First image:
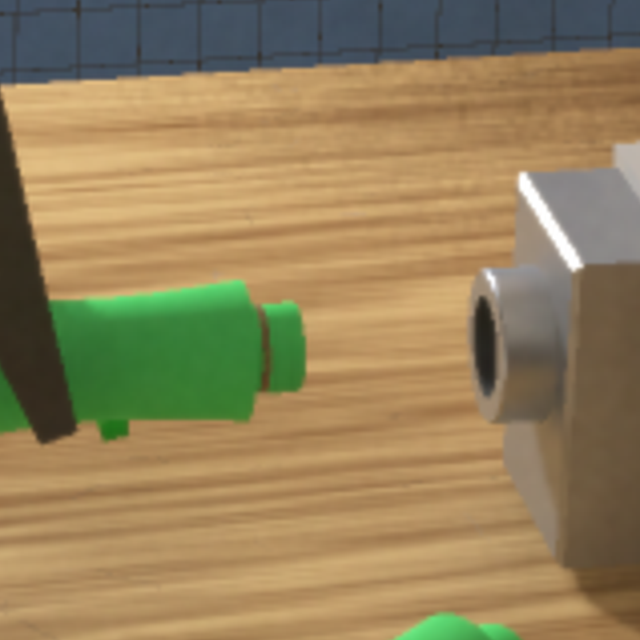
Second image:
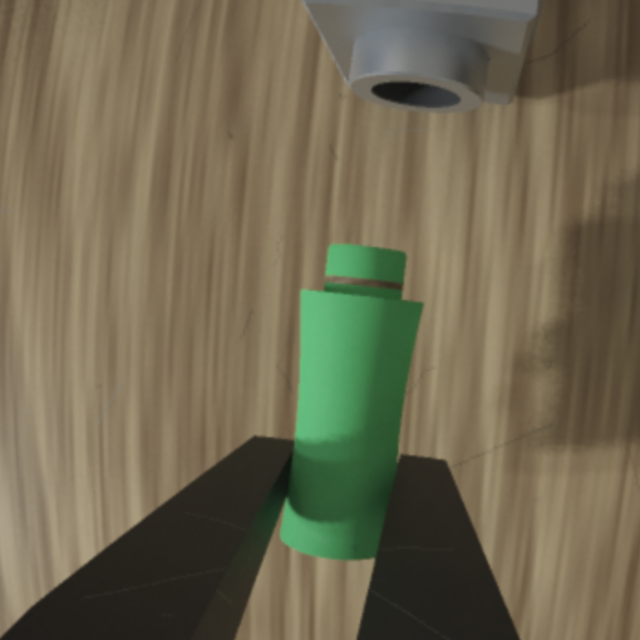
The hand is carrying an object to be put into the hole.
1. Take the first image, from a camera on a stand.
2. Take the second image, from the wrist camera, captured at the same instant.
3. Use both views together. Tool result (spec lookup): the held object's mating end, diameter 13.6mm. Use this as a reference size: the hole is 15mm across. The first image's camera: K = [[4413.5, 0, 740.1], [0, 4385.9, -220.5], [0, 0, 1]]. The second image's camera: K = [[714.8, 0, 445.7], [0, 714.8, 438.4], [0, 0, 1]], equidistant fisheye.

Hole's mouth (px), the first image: x=485, y=346
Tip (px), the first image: x=297, y=346
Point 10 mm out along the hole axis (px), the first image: x=420, y=350
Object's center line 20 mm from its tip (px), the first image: x=165, y=355
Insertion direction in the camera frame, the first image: [0.96, -0.03, 0.29]
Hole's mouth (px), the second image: x=415, y=95
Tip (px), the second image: x=368, y=248
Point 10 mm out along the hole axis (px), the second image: x=408, y=149
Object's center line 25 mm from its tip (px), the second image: x=352, y=391
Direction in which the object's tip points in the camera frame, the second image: [0.12, -0.97, -0.19]
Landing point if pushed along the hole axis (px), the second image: x=389, y=93
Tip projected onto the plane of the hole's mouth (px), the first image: x=477, y=335
